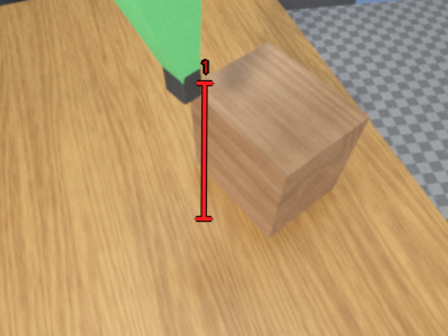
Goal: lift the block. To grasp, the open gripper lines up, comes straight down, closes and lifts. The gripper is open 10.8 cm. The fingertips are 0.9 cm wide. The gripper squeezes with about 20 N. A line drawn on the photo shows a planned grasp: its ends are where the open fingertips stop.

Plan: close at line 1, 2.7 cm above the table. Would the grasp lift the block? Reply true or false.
false
